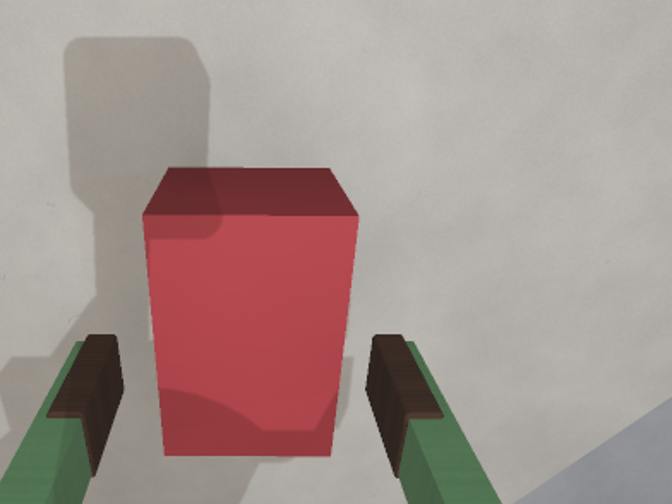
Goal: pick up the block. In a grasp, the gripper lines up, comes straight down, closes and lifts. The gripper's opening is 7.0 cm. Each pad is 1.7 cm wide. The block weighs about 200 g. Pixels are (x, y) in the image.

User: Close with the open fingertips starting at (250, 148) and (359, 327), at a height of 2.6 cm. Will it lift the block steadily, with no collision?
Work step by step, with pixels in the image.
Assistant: Way in: clear.
The fingers overlap it by 2.3 cm from their tips.
They meet a corner or a slope.
That's too steep for friction to hold.
Answer: No.
